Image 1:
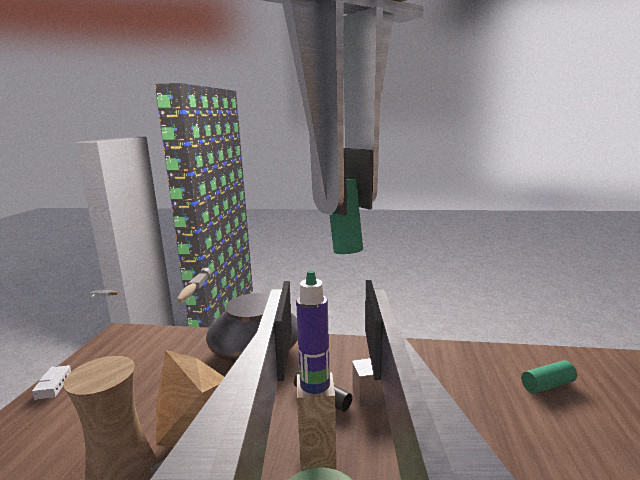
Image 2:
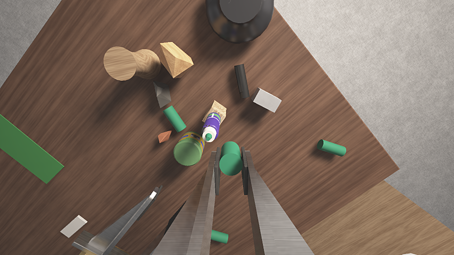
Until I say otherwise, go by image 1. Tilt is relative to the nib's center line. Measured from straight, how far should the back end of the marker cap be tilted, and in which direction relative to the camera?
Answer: 7°, toward the camera

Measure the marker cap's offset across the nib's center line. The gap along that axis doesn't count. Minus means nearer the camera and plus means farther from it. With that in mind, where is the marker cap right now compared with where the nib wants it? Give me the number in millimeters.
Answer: +7.6 mm

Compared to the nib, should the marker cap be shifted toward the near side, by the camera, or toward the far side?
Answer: Toward the near side, 7.6 mm.

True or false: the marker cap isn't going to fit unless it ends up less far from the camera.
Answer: True

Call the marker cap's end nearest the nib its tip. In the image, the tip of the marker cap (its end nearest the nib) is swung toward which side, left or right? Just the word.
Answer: right

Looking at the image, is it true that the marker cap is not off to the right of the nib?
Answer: No

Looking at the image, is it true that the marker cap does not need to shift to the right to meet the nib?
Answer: Yes
